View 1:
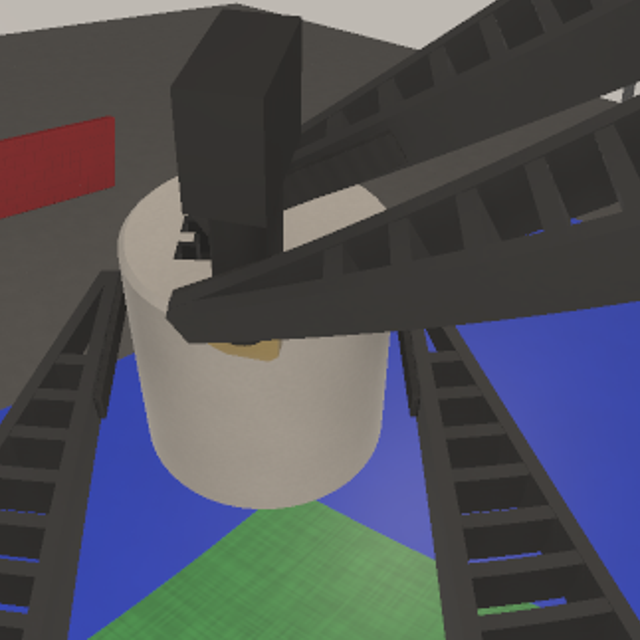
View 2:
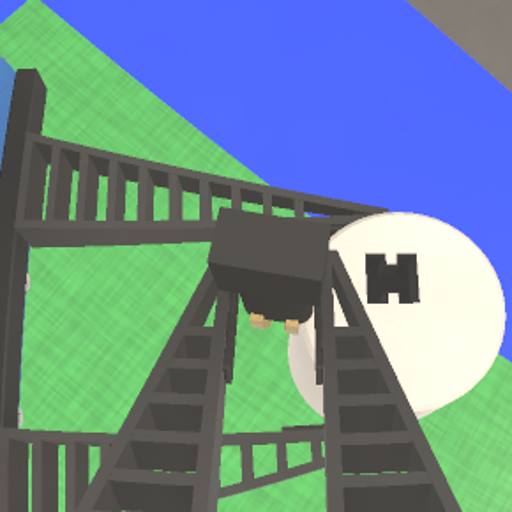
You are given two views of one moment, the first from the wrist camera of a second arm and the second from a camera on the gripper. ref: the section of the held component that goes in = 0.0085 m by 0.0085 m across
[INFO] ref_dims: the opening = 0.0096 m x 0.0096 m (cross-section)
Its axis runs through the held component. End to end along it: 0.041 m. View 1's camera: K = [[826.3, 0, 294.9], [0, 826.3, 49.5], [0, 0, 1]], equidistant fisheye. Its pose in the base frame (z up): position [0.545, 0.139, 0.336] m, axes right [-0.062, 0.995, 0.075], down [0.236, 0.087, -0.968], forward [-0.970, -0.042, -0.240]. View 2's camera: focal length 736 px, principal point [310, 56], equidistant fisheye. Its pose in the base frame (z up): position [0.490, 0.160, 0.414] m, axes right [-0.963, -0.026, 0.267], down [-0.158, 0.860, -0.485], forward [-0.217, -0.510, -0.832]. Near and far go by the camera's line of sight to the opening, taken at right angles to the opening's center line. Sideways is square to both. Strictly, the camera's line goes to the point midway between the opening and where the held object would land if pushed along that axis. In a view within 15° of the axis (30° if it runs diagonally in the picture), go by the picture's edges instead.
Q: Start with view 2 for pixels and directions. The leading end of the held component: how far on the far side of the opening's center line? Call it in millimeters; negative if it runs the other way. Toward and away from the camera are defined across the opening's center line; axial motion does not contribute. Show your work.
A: View 2: leading end at [279, 313], opening at [392, 278]
View 1: leading end at [252, 342], opening at [214, 238]
Let g be the gap along the axis, d the offset away from view 2's camera, and s the offset to the right in view 2
s ≈ -17.7 mm
In view 2 it looks -17.0 mm out along the axis: 0.35 g + 0.92 d + 0.16 s = -17.0
In view 1 it looks -13.4 mm out along the axis: 0.79 g + 0.33 d + 0.51 s = -13.4
Solving: g = 1.1 mm, d = -15.8 mm
Answer: -15.8
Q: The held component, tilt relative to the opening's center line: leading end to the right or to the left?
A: right
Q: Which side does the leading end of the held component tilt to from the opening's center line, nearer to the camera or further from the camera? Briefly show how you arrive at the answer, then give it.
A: Leading end at [279, 313]
30 mm back along its center line: [272, 267]
If it were straight, that would be at [287, 265]
The difference has a component of 7.4 px nearer to the camera
At about 6.15 px/mm, that's 7.4 / 6.15 = 1.2 mm
Its tail end leans asin(1.2 / 30) = 2° that way, so its leading end points further from the camera
Answer: further
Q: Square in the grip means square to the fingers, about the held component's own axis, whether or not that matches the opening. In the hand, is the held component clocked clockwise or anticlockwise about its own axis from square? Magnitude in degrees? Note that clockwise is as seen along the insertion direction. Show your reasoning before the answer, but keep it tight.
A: Across its leading end, its midline runs from [265, 311] to [293, 315]
Square in the fingers, that would run from [265, 313] to [293, 313]
So it's rolled about 10° clockwise
Answer: clockwise, 10°
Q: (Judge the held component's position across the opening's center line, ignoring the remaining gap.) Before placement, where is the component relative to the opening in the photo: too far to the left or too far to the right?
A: It's too far to the left.
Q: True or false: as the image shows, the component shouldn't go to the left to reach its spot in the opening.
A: True
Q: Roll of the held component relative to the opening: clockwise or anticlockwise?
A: clockwise
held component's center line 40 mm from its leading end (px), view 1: [241, 62]
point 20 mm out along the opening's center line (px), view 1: [205, 120]
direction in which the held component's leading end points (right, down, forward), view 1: [0.00, 0.87, 0.49]
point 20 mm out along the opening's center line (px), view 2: [412, 244]
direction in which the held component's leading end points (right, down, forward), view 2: [0.00, 0.56, 0.83]
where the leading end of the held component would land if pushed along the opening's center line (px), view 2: [279, 314]
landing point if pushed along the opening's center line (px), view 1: [253, 347]
